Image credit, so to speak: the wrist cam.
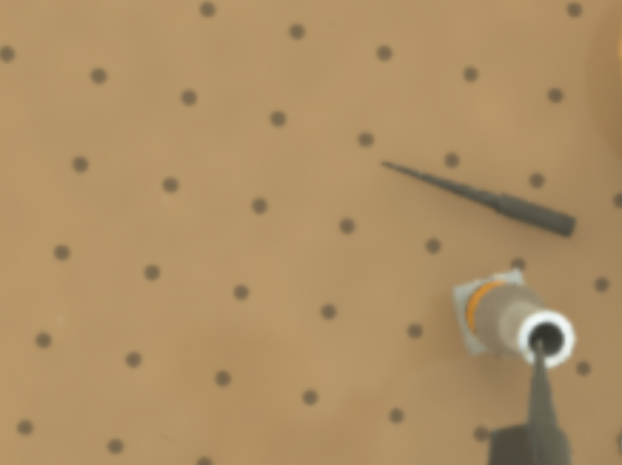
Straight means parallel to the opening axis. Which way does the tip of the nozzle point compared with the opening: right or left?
Right
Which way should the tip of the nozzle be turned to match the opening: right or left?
Left
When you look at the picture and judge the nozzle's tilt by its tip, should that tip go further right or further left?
The tip should go further left.
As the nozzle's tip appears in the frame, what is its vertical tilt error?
Tip tilted up
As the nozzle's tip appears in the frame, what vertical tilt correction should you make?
Tip tilted down
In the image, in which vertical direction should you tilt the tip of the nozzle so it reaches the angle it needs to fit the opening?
Down
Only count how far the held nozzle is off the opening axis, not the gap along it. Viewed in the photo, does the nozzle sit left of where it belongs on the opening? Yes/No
Yes
